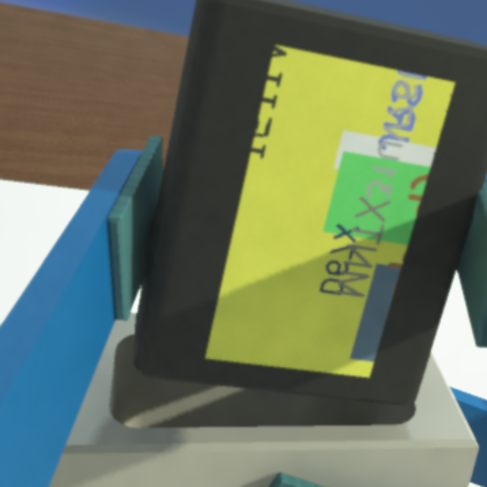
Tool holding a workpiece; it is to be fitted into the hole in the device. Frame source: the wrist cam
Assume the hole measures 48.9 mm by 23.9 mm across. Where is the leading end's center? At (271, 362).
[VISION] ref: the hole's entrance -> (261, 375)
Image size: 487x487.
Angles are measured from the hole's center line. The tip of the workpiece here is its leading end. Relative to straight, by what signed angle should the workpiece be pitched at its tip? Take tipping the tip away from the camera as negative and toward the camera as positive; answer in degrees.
-8°
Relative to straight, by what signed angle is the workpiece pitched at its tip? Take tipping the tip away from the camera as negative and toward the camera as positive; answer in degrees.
+8°
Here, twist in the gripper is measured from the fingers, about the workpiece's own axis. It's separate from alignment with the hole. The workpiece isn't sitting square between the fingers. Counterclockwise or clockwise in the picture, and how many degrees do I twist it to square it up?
Clockwise, 13°
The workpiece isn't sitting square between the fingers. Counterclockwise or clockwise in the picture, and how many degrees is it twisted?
Counterclockwise, 13°
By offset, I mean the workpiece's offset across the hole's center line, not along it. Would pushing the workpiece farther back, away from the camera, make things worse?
No
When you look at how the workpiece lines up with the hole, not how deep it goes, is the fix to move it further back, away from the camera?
Yes
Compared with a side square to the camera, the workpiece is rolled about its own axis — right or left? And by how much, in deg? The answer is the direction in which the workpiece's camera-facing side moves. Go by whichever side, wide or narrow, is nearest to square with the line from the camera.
right, 16 deg
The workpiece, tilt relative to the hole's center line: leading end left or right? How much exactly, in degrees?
left, 7 deg
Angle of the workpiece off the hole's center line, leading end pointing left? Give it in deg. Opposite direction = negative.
7
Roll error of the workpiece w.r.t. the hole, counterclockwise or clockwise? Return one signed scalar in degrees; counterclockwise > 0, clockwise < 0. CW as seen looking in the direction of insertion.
1
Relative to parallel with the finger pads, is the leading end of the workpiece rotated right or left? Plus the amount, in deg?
left, 10 deg
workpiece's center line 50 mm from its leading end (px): (348, 57)
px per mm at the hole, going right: 6.0
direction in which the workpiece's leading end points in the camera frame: [-0.22, 0.94, 0.27]
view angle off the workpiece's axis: 61 deg
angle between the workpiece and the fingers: 102 deg
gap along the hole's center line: 5.0 mm
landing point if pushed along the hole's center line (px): (268, 387)
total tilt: 11 deg
